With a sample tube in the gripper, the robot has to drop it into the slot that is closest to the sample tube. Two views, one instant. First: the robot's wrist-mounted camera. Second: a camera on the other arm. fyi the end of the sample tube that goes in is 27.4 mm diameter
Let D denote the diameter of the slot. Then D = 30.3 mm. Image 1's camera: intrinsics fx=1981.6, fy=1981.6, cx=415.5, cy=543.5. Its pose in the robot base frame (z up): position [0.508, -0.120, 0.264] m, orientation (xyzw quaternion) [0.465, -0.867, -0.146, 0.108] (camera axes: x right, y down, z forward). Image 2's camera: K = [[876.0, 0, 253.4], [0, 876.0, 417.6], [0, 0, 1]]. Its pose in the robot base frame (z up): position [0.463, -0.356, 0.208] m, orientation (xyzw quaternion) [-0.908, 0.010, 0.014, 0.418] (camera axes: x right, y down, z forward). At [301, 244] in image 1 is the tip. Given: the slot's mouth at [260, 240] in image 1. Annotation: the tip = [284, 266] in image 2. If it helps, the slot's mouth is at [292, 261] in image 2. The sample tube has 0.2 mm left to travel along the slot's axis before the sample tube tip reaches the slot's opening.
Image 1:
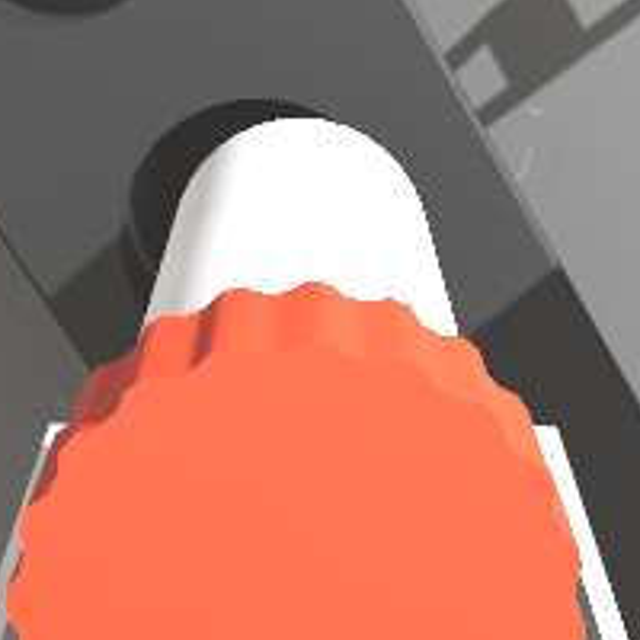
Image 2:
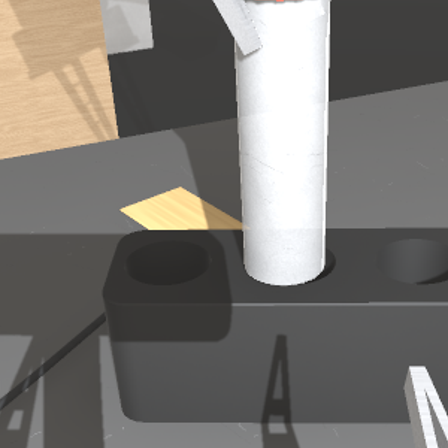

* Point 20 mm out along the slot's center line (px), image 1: [256, 282]
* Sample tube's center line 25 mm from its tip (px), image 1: [300, 299]
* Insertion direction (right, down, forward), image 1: [-0.05, -0.35, 0.93]
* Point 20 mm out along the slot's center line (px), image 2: [292, 208]
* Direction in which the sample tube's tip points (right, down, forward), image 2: [0.03, 0.76, 0.65]
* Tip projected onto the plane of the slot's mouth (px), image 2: [284, 266]
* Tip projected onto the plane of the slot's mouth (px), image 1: [301, 244]
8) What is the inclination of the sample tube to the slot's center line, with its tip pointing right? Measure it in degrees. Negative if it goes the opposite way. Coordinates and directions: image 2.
0
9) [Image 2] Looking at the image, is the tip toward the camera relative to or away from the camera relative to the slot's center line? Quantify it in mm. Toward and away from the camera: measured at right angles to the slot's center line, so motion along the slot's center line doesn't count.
3.5 mm toward
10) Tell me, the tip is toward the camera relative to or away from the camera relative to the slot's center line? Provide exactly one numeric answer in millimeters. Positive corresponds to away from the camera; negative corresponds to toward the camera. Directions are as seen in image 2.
-3.5
